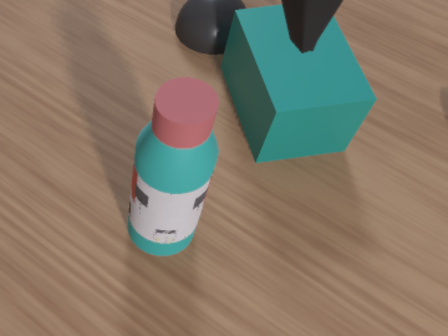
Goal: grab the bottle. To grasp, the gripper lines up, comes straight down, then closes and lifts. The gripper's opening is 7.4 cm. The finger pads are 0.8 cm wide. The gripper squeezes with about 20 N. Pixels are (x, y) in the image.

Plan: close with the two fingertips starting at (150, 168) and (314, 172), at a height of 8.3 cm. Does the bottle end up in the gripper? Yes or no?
No
